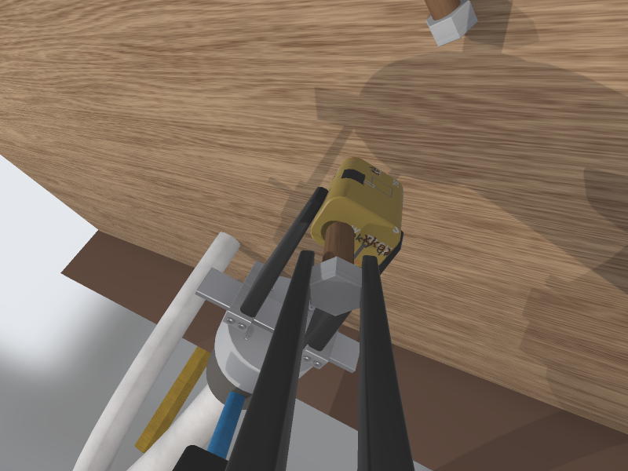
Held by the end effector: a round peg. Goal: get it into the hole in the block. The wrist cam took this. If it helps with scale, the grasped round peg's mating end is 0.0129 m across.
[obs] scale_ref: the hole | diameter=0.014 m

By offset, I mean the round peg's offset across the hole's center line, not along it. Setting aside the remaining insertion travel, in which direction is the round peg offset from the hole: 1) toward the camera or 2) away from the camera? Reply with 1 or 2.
1
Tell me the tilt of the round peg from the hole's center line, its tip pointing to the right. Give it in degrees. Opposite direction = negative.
-7.1
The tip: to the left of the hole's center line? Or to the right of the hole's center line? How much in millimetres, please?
2.0 mm right
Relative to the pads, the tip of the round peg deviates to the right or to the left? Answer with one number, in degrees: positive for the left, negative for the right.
0.0
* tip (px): (340, 233)
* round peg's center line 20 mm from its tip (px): (337, 262)
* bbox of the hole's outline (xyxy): [320, 220, 350, 245]
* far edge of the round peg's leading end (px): (336, 244)
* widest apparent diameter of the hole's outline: 30 px
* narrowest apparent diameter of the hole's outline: 25 px
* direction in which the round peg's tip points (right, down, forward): [0.08, -0.59, 0.80]
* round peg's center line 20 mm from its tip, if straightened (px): (332, 261)
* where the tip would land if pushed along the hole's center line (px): (341, 229)
